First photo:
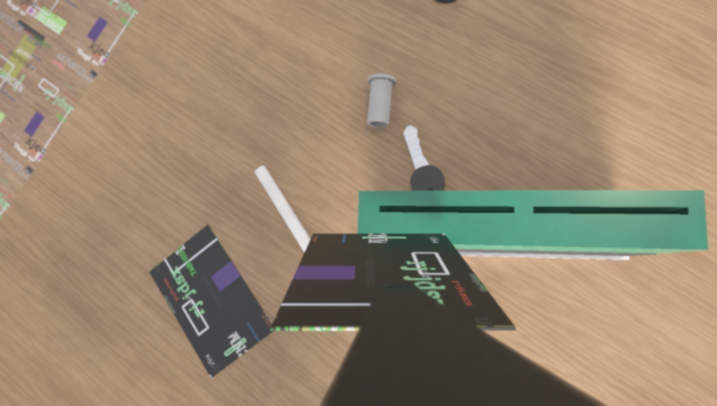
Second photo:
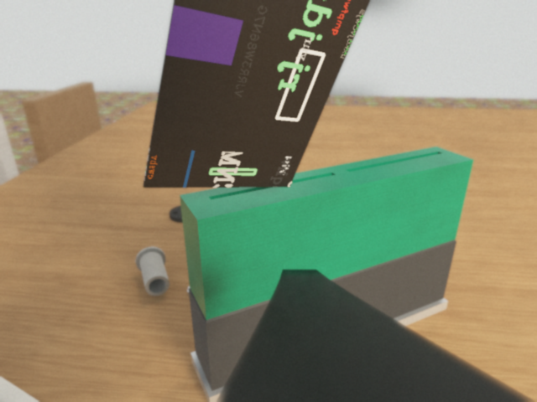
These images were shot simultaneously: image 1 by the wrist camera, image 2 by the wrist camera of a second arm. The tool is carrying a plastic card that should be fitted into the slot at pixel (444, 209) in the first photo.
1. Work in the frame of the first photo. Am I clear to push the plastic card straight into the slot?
No. Swing the plastic card's top 10.7 degrees left and 18.1 degrees up in the image, pivoting on its leading end. Shift the plastic card 26.9 mm right and 10.9 mm up in the image. Then guide it straight in.
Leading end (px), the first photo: (378, 234)
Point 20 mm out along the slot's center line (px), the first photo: (444, 202)
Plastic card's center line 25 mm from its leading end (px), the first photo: (381, 251)
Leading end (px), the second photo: (223, 187)
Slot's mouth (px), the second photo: (276, 185)
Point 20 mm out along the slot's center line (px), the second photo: (276, 136)
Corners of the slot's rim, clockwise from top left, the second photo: (208, 196), (331, 172), (335, 174), (210, 199)
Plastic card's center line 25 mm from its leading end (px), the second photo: (242, 123)
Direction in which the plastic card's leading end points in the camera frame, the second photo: [-0.31, 0.76, 0.57]
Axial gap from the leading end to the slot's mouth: 8.9 mm
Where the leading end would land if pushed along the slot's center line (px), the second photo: (224, 210)
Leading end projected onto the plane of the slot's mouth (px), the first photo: (381, 236)
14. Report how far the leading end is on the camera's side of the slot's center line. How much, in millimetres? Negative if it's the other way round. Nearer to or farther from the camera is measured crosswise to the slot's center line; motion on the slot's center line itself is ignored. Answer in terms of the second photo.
21.3
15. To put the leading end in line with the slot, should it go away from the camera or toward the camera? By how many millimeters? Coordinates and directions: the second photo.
21.3 mm away
